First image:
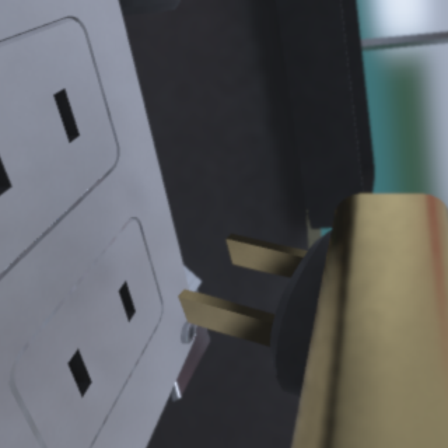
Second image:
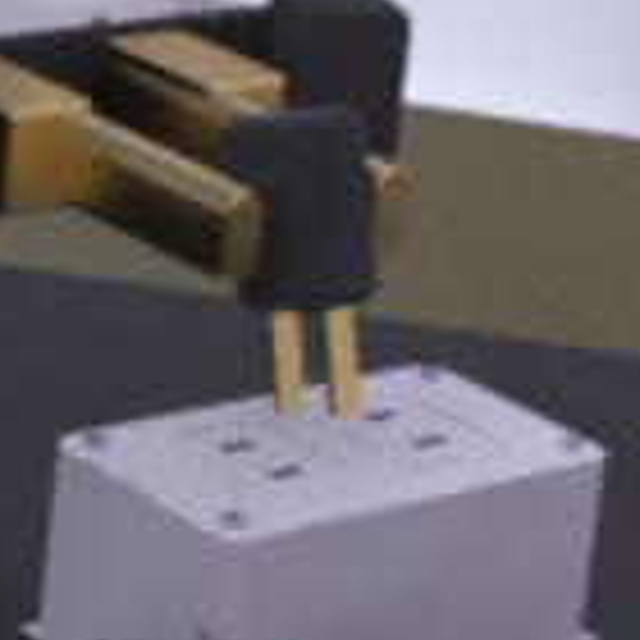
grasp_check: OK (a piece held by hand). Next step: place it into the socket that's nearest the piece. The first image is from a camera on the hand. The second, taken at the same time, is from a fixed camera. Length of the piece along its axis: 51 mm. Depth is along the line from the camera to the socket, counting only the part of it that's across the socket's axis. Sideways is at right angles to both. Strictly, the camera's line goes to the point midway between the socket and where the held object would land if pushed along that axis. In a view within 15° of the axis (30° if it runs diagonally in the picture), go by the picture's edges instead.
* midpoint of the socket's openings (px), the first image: x=105, y=334
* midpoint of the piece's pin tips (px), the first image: x=208, y=274
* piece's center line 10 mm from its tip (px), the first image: x=259, y=288
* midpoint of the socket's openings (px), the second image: x=261, y=459
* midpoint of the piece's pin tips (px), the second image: x=317, y=413
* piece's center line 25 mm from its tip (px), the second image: x=304, y=266
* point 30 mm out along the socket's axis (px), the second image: x=281, y=294
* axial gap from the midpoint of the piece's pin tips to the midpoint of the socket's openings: 12.1 mm
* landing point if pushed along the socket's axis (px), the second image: x=309, y=480
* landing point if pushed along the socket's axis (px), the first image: x=138, y=274

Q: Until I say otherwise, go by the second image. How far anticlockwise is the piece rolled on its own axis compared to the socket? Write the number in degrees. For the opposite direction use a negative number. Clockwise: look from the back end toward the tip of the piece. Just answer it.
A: 5.3

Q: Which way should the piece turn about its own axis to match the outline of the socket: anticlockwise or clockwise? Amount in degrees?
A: clockwise, 5.3 degrees

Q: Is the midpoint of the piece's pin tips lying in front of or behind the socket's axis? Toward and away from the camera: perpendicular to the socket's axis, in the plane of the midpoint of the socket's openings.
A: in front

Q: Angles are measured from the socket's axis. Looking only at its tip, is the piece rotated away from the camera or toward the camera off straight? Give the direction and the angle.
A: Toward the camera, 12.5°

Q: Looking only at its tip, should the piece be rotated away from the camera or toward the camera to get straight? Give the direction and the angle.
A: Away from the camera, 12.5°

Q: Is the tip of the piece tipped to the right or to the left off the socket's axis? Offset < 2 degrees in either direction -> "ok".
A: right

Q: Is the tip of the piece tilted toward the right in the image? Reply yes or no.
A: yes

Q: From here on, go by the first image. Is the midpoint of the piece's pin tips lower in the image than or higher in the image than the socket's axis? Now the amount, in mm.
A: higher, 8.9 mm

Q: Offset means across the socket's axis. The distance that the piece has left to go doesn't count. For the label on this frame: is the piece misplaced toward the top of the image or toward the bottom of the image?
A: Top
